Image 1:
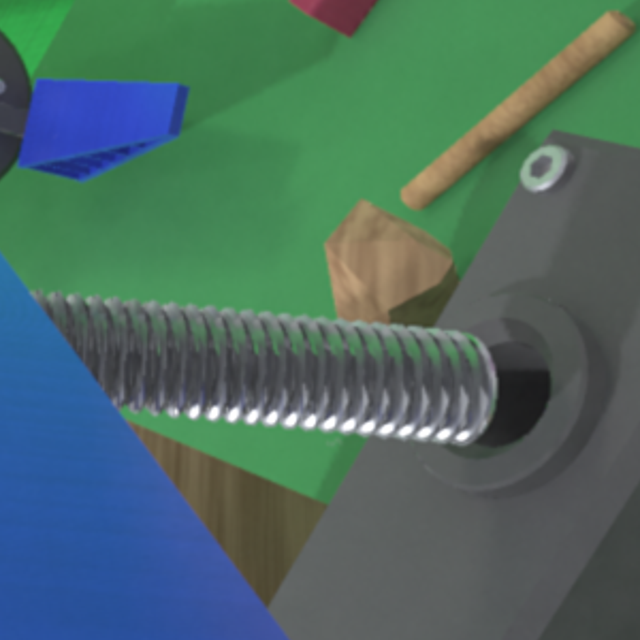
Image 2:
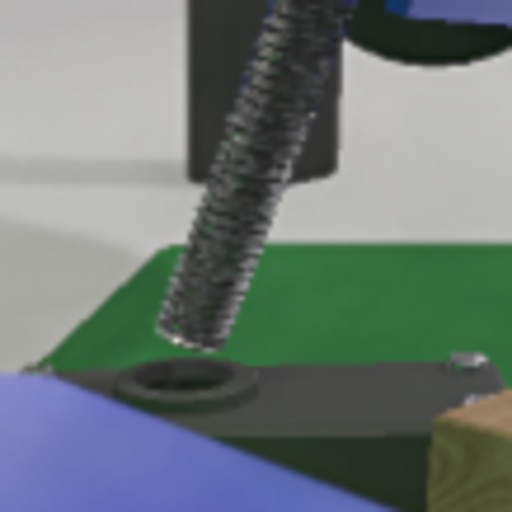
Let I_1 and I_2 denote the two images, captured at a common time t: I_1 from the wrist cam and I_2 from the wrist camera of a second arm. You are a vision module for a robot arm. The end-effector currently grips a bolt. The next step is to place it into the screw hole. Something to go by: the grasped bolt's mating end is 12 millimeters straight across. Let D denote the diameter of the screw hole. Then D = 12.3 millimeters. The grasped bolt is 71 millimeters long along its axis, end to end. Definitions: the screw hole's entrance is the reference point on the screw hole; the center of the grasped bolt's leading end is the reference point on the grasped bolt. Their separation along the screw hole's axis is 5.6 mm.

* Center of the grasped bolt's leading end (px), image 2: (189, 335)
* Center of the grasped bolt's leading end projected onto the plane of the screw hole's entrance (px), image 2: (190, 370)
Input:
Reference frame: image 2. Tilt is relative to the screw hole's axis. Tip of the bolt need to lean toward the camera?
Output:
Yes
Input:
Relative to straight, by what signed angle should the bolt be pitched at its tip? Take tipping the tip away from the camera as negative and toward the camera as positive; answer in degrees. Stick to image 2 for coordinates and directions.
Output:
+8.4°
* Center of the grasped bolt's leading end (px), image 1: (464, 387)
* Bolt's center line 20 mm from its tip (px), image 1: (279, 369)
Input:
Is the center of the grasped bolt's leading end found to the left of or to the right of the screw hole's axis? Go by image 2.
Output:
Right
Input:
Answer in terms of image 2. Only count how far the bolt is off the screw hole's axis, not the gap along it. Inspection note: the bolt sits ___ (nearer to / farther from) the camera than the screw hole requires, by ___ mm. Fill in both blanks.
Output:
Farther from, 3.5 mm
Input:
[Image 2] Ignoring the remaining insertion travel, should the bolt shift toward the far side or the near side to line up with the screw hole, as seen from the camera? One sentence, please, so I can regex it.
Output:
It should shift toward the near side.
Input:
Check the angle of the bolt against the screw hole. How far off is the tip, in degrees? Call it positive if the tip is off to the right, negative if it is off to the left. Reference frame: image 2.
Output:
-19.3°
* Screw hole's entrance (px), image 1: (486, 387)
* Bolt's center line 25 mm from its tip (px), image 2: (245, 186)
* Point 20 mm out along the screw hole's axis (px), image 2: (182, 250)
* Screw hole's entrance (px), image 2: (183, 376)
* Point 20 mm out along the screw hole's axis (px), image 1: (342, 318)
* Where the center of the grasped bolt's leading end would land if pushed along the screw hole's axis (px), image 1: (505, 406)
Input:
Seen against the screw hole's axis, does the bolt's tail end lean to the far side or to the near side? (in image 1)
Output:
Far side
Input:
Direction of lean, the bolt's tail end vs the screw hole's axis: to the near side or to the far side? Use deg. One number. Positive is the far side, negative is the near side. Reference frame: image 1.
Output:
8.9
